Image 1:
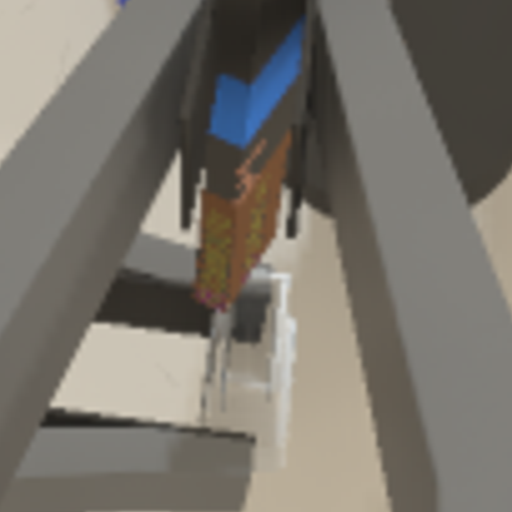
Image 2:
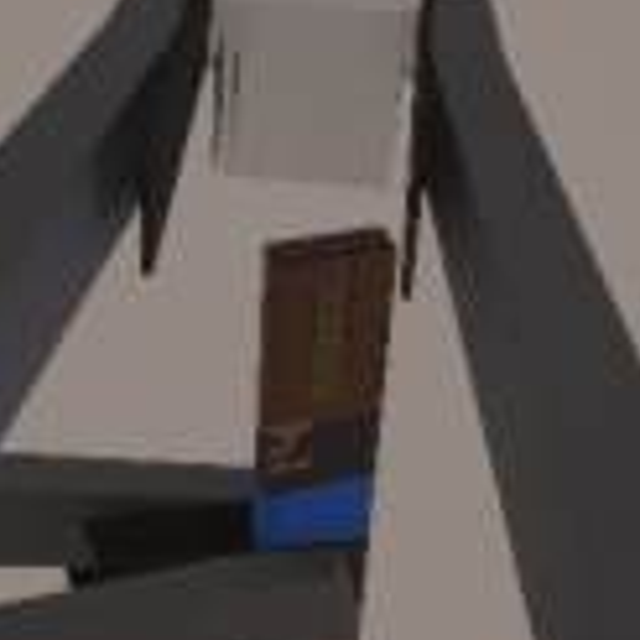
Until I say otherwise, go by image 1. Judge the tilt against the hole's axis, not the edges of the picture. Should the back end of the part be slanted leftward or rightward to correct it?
It should be slanted leftward.
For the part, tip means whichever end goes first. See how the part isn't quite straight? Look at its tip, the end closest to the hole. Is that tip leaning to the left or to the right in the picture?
Left
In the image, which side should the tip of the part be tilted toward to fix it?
Right
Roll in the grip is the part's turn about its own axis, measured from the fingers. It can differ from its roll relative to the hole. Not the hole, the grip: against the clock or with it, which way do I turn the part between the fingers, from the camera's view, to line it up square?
against
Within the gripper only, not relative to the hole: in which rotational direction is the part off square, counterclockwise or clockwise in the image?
Clockwise
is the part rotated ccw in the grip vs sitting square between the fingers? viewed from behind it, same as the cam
no
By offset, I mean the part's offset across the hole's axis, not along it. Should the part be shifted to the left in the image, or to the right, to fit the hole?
It should be shifted to the right.
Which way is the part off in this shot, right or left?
It's off to the left.
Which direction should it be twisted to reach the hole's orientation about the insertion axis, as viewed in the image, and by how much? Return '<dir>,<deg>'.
counterclockwise,23.1
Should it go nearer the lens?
Yes
